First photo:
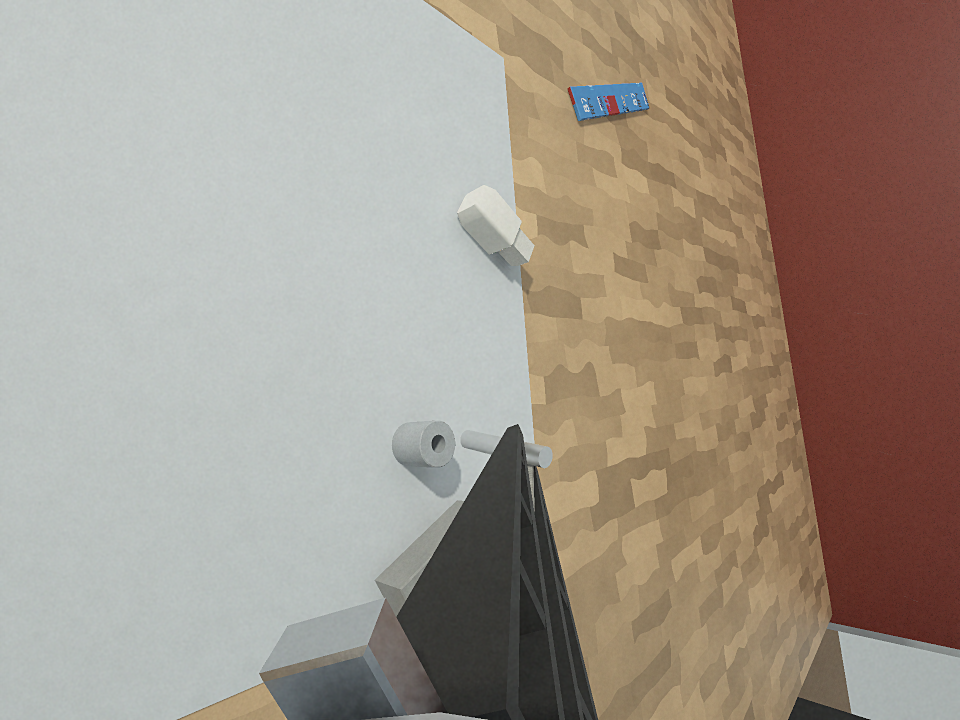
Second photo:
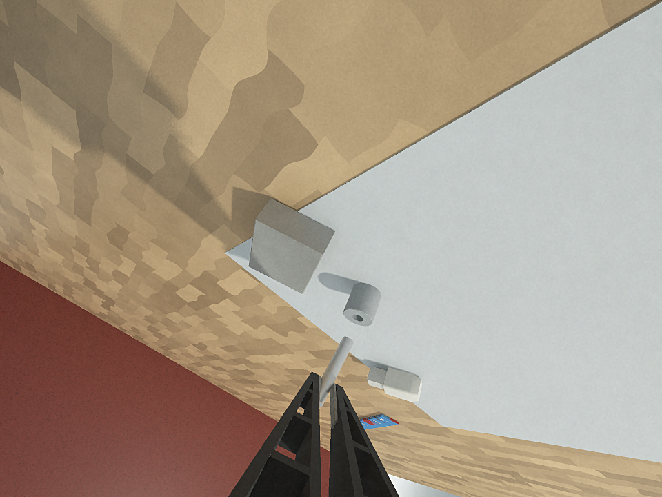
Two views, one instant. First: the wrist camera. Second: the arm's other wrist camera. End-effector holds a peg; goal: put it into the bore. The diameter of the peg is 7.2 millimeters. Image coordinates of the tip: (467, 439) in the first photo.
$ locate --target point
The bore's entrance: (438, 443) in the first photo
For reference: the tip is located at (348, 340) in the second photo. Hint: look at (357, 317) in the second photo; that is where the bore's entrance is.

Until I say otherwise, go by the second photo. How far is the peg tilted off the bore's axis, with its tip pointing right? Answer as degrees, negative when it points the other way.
6
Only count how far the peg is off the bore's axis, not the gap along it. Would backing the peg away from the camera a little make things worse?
Yes
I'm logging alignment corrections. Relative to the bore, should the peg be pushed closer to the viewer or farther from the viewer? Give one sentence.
It should be pushed closer to the viewer.
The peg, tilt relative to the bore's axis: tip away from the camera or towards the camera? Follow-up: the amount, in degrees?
away, 8°
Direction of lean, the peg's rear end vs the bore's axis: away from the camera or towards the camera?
towards
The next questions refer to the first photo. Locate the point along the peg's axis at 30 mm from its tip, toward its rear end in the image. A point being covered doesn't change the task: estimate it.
(523, 452)
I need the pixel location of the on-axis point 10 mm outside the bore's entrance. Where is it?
(454, 443)
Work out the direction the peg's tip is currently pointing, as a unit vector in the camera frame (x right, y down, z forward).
[-0.67, -0.03, 0.74]
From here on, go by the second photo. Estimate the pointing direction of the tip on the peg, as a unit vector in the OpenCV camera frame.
[0.44, -0.61, 0.66]
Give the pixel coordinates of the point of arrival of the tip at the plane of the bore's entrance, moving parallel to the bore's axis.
(356, 319)
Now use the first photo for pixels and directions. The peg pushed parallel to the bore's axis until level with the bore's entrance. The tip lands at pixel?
(443, 439)
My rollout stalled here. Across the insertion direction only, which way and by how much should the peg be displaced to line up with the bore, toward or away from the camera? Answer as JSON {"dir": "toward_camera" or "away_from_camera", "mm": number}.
{"dir": "toward_camera", "mm": 2.6}
